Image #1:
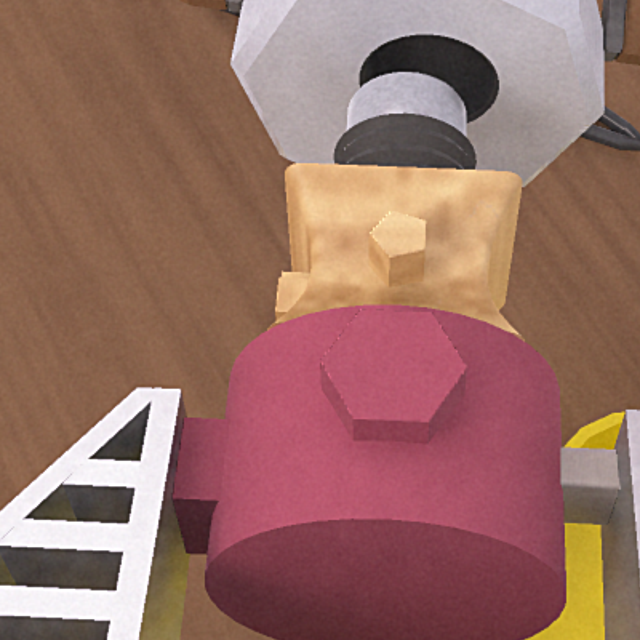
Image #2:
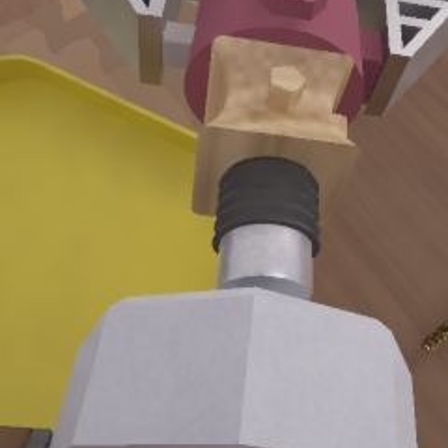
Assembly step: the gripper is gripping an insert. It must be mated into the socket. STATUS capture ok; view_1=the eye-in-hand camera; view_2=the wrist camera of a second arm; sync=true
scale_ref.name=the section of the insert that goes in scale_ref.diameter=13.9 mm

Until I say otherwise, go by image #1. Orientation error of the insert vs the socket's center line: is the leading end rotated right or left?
left
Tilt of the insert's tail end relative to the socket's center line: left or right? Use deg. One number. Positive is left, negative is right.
-2
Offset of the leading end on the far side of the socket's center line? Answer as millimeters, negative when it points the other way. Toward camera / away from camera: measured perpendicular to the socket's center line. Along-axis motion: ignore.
-1.9
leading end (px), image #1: (407,110)
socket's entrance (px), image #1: (428,83)
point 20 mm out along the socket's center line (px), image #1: (417,215)
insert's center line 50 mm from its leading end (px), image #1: (389,500)
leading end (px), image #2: (263,295)
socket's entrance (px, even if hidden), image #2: (241,342)
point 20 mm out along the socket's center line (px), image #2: (255,216)
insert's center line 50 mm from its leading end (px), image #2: (276,52)
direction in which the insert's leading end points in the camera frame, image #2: [-0.01, 0.78, -0.63]
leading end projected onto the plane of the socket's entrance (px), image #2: (259,339)
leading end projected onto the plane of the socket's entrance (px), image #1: (411,71)
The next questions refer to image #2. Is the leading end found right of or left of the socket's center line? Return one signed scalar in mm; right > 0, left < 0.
2.4
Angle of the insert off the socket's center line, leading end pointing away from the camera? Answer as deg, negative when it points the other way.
1
